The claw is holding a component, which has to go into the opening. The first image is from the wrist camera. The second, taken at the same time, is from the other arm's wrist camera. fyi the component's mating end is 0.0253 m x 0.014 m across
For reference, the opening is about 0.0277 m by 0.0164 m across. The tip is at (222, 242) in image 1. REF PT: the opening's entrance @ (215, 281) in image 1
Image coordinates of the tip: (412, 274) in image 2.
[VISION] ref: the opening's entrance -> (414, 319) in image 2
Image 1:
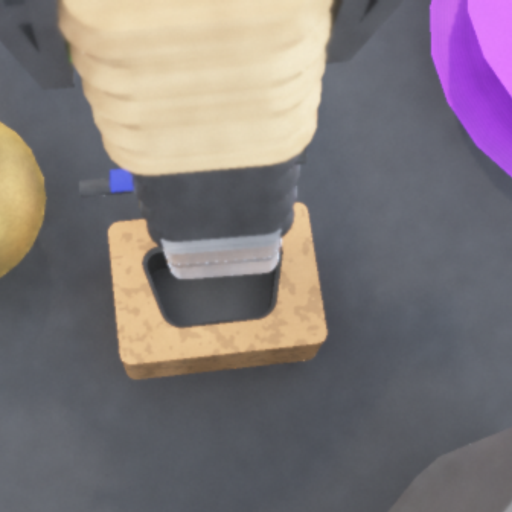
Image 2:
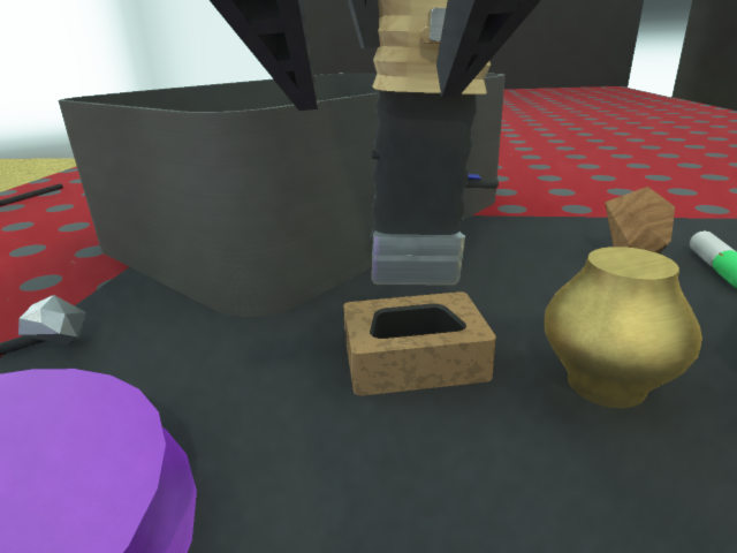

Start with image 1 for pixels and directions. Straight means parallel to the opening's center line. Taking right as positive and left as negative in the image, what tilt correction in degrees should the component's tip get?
-4°
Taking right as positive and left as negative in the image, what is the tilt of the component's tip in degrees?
4°
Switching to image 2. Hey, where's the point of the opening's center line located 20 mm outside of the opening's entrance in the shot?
(414, 260)
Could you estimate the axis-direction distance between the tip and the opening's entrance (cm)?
1.65
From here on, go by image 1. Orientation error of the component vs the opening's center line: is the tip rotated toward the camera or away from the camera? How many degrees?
1° away
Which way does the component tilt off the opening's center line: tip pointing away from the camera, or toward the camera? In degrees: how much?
1° away
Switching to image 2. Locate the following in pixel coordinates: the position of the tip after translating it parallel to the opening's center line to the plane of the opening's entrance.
(412, 323)
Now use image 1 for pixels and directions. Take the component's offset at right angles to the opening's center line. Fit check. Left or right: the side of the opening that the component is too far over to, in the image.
Right
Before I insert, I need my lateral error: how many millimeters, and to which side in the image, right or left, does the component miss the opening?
0.7 mm, right
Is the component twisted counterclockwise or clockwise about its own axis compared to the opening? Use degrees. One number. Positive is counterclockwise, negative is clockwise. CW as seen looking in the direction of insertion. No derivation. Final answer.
-3
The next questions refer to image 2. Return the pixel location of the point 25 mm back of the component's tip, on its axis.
(419, 191)
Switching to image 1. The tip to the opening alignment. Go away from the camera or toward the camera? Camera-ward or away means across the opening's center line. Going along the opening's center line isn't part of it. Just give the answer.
toward
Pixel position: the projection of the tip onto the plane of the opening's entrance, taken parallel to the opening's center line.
(219, 272)
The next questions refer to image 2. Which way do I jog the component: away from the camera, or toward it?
away
